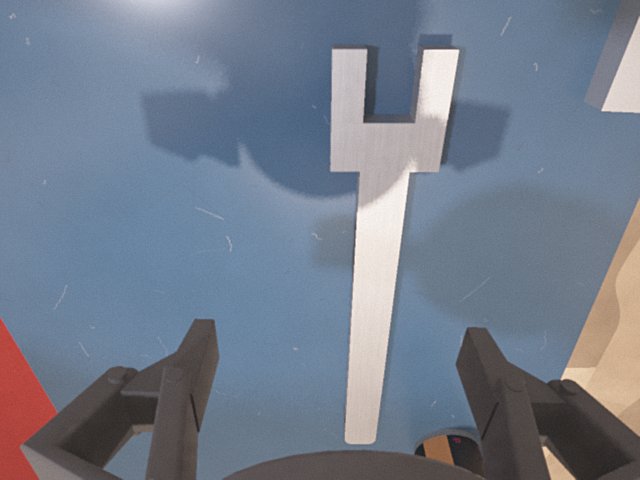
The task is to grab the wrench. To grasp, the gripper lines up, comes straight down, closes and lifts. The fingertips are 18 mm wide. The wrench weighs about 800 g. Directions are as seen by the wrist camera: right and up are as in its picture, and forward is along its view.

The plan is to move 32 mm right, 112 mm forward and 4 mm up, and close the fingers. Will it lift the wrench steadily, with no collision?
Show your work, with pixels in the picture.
Open fingertips: (316, 288) and (451, 293)
Their height above the table: 7 mm
Way in: clear.
The fingers overlap it by 6 mm from their tips.
Width at the pads: 23 mm
Once gripped, the pads press on it head-on.
Weight: about 800 g
Center of mass: (372, 282), 6 mm horizontally from the middle of where it's gripped
The pads can hold that.
Answer: Yes.
